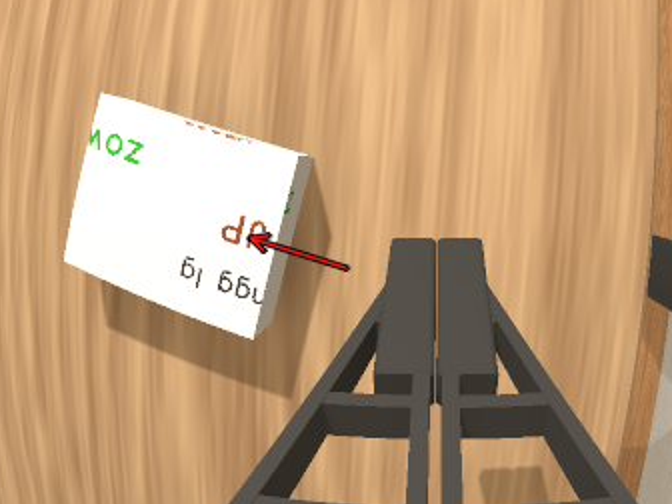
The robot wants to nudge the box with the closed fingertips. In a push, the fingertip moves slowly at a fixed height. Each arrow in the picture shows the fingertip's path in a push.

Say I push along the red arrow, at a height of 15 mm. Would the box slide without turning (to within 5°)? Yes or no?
Yes
